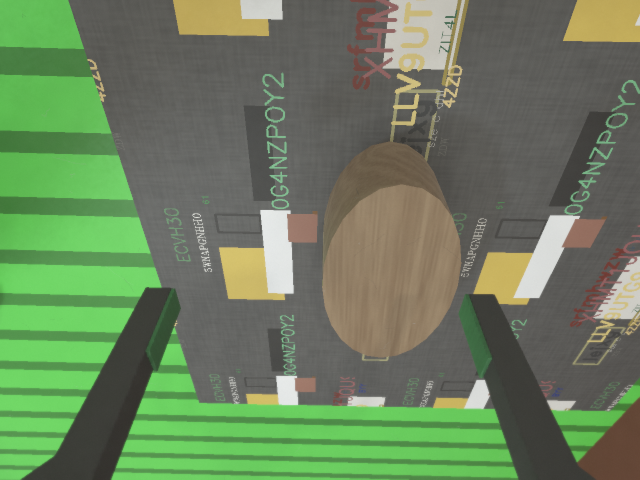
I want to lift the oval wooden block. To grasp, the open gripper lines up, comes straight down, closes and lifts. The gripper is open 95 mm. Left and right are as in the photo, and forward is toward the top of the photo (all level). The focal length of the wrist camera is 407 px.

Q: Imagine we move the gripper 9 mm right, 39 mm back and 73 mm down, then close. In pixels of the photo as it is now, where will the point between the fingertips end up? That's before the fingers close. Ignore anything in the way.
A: [338, 250]

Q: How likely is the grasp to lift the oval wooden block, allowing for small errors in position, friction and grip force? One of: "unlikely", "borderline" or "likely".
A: unlikely

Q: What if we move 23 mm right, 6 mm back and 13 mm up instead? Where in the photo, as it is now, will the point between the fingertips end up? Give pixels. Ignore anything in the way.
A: [389, 343]

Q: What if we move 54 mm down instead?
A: [321, 209]

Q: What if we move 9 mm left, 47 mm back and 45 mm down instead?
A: [303, 298]

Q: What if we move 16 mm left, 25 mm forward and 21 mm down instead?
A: [274, 205]

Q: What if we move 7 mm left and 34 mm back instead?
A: [302, 361]

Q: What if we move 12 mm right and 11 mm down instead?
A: [352, 277]

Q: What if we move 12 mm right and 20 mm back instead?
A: [352, 338]

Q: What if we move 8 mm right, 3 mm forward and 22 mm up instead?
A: [345, 348]
